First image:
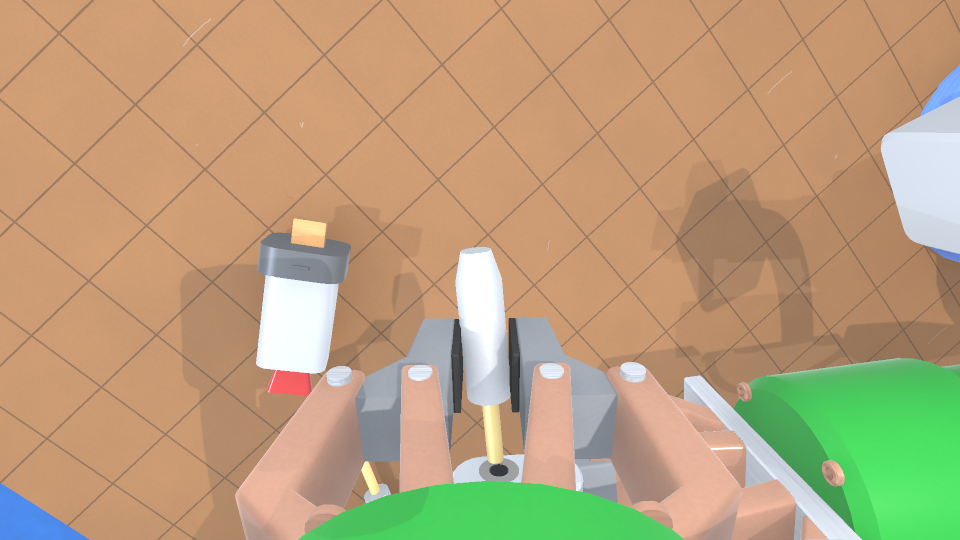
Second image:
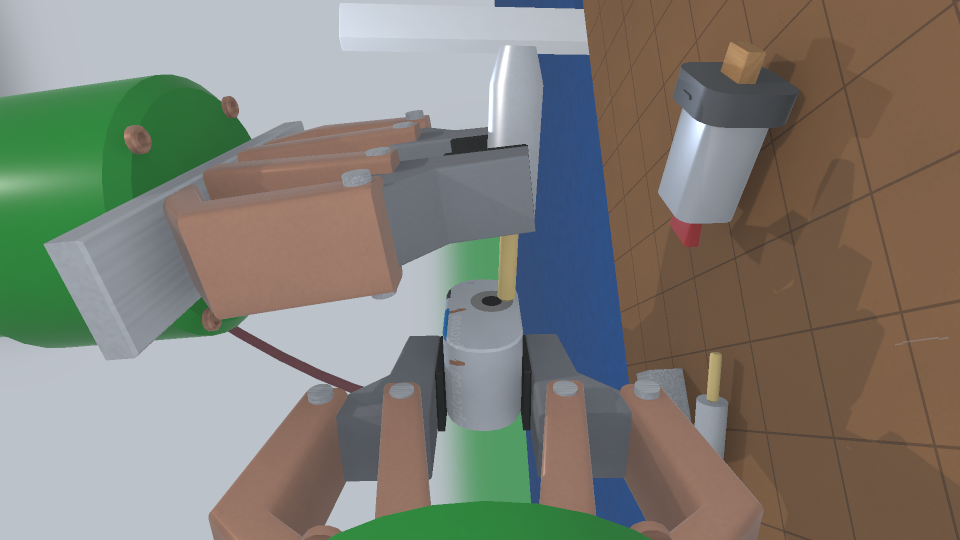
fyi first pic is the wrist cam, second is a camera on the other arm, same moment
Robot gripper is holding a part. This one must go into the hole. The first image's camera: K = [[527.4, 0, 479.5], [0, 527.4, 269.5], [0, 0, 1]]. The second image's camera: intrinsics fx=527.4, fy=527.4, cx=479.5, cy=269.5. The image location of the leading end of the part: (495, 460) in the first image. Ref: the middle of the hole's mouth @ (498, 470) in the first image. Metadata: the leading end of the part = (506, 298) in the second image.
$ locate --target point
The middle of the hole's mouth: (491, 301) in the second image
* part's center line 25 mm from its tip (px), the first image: (486, 367)
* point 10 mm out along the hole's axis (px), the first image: (498, 434)
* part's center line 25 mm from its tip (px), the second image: (511, 191)
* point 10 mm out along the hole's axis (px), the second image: (491, 261)
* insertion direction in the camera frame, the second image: [0.01, 0.90, 0.44]
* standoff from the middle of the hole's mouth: 0.3 mm
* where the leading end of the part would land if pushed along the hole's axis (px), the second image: (506, 299)
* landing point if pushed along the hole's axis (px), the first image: (495, 461)
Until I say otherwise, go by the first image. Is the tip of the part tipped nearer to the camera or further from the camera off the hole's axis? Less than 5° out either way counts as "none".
none
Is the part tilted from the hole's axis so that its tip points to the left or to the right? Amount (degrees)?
4° right
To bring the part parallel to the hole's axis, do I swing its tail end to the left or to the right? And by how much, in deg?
4° right
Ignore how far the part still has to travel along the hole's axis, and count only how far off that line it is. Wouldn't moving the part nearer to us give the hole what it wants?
Yes
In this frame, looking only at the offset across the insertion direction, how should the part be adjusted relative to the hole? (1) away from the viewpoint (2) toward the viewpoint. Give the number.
2
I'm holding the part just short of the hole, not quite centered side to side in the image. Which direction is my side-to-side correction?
Rightward.
